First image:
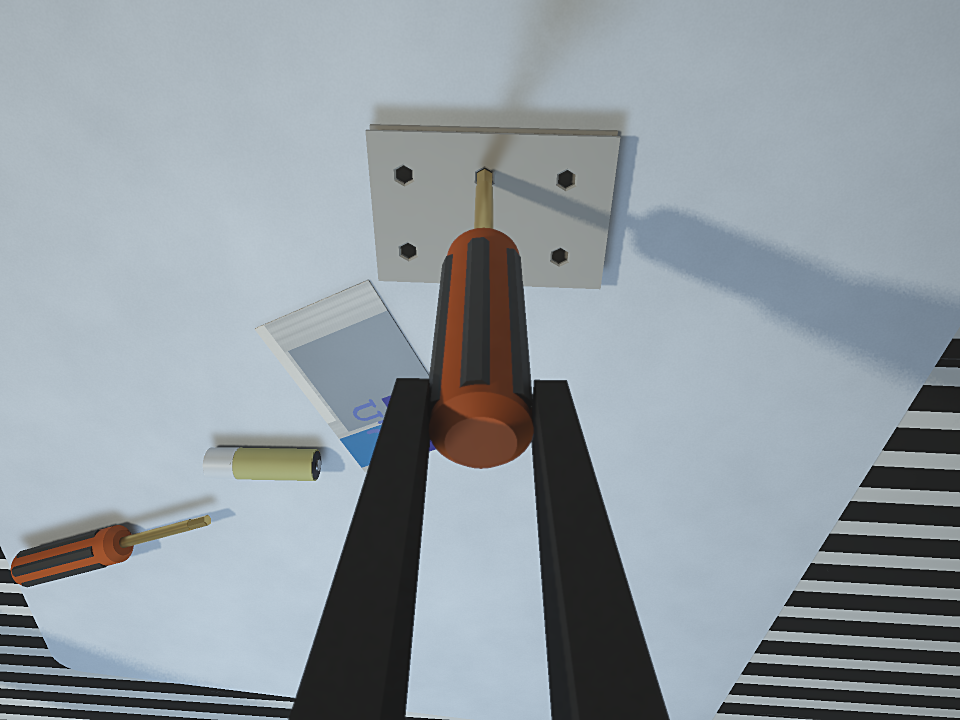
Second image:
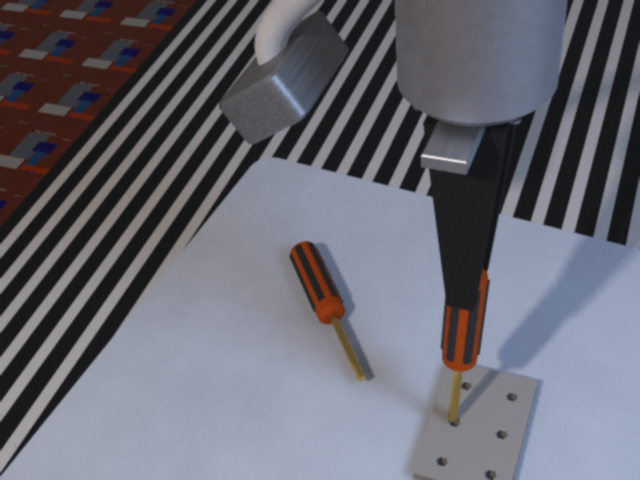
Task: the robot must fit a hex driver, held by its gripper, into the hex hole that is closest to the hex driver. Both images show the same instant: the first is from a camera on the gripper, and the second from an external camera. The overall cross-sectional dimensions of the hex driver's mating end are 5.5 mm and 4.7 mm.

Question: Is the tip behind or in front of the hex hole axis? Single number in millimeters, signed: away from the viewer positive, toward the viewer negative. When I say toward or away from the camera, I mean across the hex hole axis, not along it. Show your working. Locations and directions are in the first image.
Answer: The first image: tip at (484, 176), hex hole at (484, 177)
The second image: tip at (452, 418), hex hole at (454, 421)
Let g be the gap along the axis, d the offset away from the first image's camera, and s the offset to the right in the first image
s ≈ -0.2 mm
In the first image it looks -0.2 mm out along the axis: 0.33 g + 0.95 d = -0.2
In the second image it looks 1.6 mm out along the axis: 0.55 g - 0.33 d + 0.77 s = 1.6
Solving: g = 2.5 mm, d = -1.1 mm
=> -1.1

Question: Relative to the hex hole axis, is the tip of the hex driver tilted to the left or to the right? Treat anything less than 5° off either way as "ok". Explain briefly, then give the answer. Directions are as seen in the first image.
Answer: Tip at (484, 176)
50 mm back along its center line: (483, 250)
If it were straight, that would be at (474, 240)
The difference has a component of 10.8 px to the right
At about 3.83 px/mm, that's 10.8 / 3.83 = 2.8 mm
Its back end leans asin(2.8 / 50) = 3° that way, so its tip points to the left
=> ok

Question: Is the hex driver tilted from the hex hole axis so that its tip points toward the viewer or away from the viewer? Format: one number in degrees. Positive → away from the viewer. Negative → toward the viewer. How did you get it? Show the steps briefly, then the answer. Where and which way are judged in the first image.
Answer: Tip at (484, 176)
50 mm back along its center line: (483, 250)
If it were straight, that would be at (474, 240)
The difference has a component of 8.2 px away from the viewer
At about 3.53 px/mm, that's 8.2 / 3.53 = 2.3 mm
Its back end leans asin(2.3 / 50) = 3° that way, so its tip points toward the viewer
=> -3

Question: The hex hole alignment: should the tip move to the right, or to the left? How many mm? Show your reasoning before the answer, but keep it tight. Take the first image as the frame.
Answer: Tip at (484, 176), hex hole at (484, 177)
Gap along the axis ≈ 2.6 mm
Pushed straight in, it lands at (484, 174)
Its miss has a component of 0.6 px to the left
Scale that way ≈ 3.06 px/mm
Offset = 0.6 / 3.06 = 0.2 mm
=> 0.2 mm right

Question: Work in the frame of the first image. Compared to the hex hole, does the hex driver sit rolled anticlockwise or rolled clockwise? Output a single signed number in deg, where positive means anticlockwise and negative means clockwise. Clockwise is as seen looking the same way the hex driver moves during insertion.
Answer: 0
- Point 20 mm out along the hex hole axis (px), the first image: (481, 199)
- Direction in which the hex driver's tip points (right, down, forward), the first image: [0.02, -0.61, 0.79]
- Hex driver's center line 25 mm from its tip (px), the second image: (455, 392)
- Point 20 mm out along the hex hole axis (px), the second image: (454, 401)
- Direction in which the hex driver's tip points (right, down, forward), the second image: [0.04, 0.72, 0.69]
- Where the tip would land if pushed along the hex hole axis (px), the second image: (452, 421)
